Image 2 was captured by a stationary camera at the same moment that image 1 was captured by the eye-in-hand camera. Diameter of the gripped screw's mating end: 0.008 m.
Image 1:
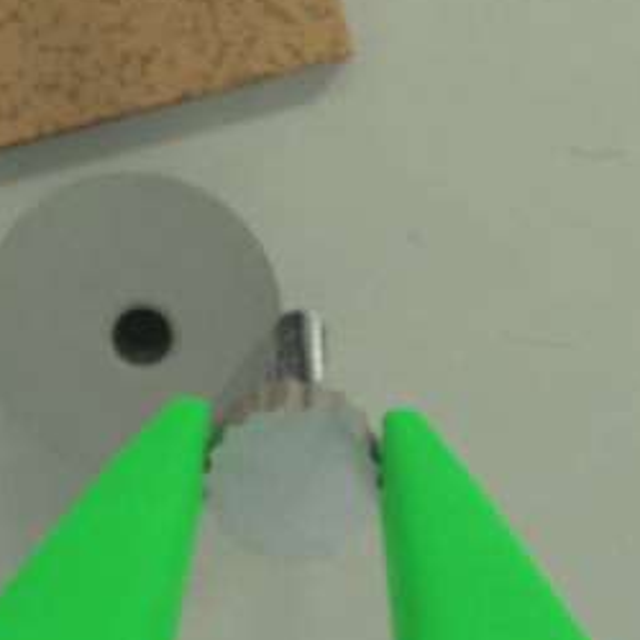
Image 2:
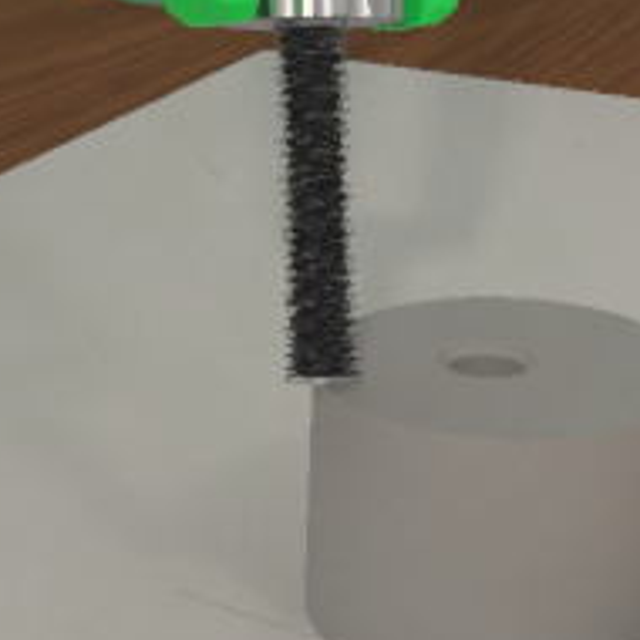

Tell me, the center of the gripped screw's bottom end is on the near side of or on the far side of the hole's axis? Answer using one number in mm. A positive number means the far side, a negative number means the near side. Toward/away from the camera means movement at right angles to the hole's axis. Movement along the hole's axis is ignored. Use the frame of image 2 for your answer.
-13

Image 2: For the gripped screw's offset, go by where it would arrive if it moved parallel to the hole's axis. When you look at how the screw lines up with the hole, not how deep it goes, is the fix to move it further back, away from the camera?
Yes

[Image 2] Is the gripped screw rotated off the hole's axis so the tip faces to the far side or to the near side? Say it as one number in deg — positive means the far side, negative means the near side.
-17

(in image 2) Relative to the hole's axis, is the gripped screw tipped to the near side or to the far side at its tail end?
far side

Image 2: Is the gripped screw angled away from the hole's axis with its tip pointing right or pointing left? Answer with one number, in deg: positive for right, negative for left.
+5

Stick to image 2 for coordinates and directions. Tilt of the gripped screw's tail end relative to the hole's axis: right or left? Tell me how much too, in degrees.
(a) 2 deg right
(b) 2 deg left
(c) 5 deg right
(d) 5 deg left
d
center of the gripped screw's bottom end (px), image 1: [299, 335]
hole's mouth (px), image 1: [141, 337]
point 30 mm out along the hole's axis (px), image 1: [135, 361]
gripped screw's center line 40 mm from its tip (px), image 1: [293, 468]
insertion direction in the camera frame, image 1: [-0.05, -0.07, 1.00]
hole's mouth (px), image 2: [487, 359]
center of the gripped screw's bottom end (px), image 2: [322, 380]
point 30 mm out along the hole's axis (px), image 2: [502, 96]
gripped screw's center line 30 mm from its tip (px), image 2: [313, 89]
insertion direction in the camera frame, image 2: [-0.09, 0.97, 0.23]
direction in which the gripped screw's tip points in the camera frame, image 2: [0.04, 1.00, -0.04]
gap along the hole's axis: 2 mm
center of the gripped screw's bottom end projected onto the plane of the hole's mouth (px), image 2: [321, 401]
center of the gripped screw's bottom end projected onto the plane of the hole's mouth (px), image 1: [297, 334]

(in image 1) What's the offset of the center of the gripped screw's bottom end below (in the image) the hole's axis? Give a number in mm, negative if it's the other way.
0
